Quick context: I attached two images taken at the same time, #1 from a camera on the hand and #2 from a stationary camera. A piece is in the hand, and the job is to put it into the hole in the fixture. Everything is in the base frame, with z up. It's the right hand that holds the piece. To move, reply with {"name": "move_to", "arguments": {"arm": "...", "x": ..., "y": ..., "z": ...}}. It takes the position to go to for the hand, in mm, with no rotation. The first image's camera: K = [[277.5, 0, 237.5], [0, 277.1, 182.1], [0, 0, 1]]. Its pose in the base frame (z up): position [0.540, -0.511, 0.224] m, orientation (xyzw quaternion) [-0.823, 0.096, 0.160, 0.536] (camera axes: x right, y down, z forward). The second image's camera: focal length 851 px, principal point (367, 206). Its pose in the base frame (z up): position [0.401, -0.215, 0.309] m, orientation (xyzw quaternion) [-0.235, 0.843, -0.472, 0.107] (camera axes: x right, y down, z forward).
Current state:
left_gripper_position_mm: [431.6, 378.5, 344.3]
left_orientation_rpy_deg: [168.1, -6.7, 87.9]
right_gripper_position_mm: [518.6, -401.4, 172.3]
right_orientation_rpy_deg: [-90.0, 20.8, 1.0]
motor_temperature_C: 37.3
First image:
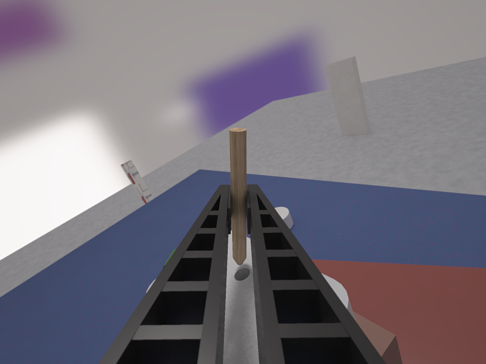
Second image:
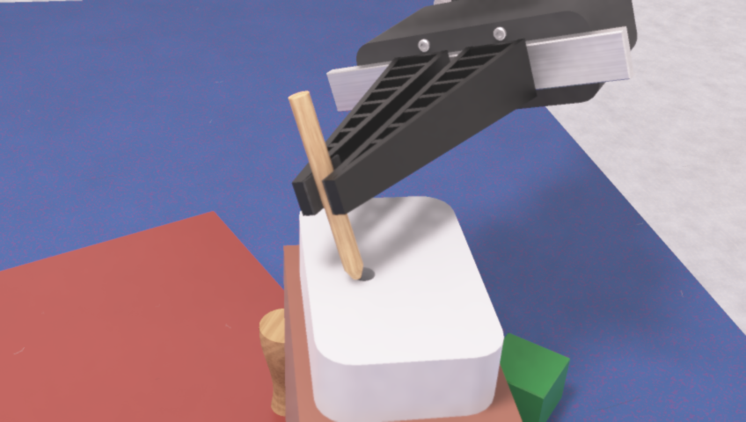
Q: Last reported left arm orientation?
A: [168.1, -6.7, 87.9]
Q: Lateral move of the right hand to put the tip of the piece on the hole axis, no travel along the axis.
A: {"name": "move_to", "arguments": {"arm": "right", "x": 519.0, "y": -406.6, "z": 172.3}}
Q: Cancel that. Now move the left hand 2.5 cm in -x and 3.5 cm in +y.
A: {"name": "move_to", "arguments": {"arm": "left", "x": 406.6, "y": 413.5, "z": 344.3}}
